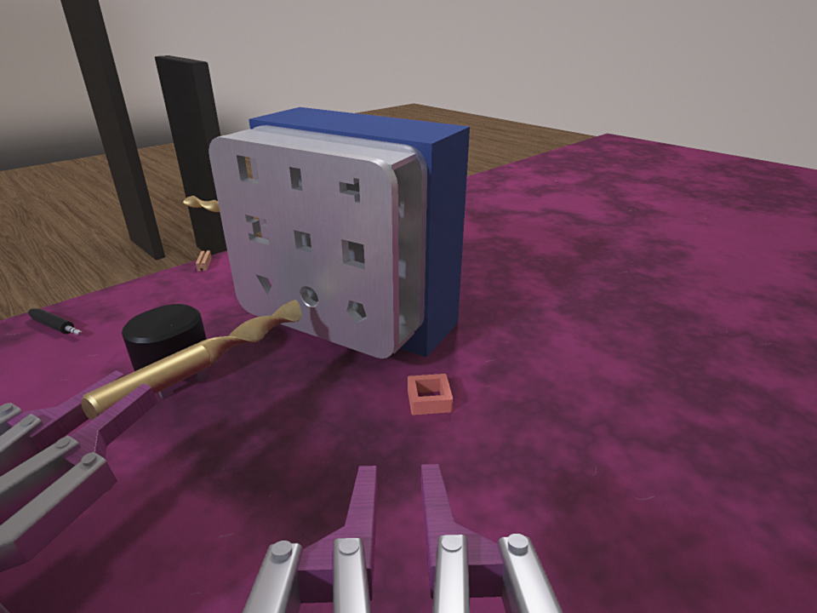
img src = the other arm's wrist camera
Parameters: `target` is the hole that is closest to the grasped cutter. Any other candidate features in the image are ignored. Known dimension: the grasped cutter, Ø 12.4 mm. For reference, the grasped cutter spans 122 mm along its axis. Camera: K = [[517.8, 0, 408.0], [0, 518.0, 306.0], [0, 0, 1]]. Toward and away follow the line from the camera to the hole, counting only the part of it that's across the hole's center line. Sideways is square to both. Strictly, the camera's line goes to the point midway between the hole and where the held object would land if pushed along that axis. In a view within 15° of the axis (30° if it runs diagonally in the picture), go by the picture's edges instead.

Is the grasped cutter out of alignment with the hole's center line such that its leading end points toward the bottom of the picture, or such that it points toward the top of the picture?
Down

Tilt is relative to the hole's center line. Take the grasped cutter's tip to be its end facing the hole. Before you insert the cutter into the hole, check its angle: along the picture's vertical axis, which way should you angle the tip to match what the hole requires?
Up

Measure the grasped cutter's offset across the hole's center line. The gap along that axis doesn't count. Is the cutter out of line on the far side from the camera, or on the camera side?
On the far side from the camera, 2.2 mm.

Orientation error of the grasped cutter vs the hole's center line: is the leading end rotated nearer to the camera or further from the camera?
Further

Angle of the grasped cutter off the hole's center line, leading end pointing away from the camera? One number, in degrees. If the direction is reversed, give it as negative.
5

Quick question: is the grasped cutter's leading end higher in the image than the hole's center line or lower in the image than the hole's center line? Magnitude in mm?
Lower, 2.5 mm
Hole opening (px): [308, 296]
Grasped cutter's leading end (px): [297, 309]
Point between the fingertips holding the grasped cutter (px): [136, 386]
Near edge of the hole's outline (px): [314, 292]
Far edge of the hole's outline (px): [303, 300]
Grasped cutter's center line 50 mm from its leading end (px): [230, 341]
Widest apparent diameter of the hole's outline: 22 px
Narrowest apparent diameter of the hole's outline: 14 px
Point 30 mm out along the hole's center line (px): [274, 320]
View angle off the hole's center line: 49 degrees
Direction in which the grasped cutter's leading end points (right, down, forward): [0.50, -0.32, 0.81]
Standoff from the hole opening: 11.0 mm
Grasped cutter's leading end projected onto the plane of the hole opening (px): [309, 301]
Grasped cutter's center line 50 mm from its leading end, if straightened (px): [233, 353]
